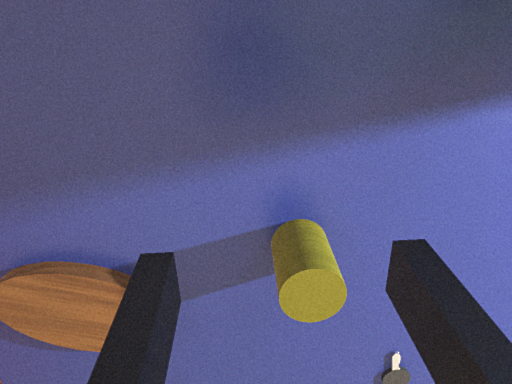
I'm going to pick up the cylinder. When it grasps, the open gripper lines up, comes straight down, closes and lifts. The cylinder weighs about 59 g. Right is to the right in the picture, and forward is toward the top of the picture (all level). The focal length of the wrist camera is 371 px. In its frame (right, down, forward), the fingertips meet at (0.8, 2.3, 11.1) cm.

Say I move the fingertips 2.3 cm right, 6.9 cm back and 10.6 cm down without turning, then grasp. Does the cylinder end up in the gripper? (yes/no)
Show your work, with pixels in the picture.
Open fingertips: (248, 256) and (346, 251)
Their height above the table: 2.2 cm
Way in: clear.
The fingers overlap it by 3.3 cm from their tips.
Width at the pads: 3.8 cm
Once gripped, the pads press on it head-on.
Weight: about 59 g
Center of mass: (305, 267), 0.6 cm horizontally from the middle of where it's gripped
The pads can hold that.
Answer: yes

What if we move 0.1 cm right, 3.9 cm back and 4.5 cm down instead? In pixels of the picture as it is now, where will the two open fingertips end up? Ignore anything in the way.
(202, 283) and (340, 276)

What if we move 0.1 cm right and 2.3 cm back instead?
(188, 333) and (381, 322)

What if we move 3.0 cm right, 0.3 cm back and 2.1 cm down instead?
(271, 243) and (446, 235)

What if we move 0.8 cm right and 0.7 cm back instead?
(207, 293) and (411, 282)
